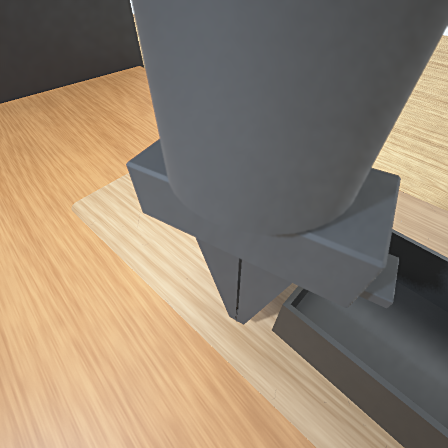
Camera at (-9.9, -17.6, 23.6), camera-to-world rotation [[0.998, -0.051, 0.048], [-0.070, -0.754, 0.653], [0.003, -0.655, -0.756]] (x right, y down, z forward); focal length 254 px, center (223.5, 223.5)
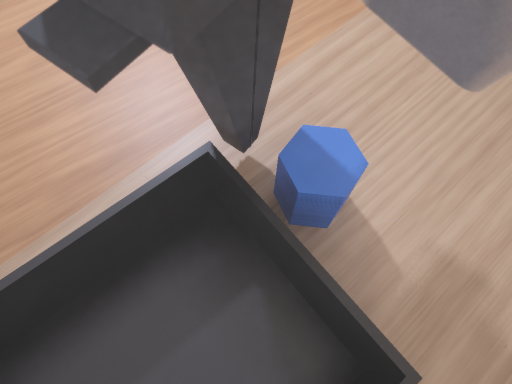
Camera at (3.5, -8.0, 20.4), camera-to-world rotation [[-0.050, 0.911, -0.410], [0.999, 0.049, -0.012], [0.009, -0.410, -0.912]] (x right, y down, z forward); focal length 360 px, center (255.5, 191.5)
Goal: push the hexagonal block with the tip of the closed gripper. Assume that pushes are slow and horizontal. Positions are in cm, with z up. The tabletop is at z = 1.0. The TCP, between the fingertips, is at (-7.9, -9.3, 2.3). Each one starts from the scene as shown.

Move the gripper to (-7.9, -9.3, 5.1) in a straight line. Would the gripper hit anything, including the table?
No

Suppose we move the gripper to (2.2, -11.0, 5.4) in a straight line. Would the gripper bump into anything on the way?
Yes

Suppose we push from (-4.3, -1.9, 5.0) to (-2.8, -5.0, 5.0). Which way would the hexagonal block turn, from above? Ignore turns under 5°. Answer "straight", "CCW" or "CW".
CW

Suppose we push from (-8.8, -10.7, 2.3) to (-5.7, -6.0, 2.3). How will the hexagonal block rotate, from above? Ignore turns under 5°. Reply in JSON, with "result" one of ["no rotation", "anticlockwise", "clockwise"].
{"result": "no rotation"}

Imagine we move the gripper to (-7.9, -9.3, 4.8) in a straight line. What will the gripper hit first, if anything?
Nothing

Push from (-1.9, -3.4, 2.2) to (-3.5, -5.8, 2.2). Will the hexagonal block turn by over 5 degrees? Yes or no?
Yes
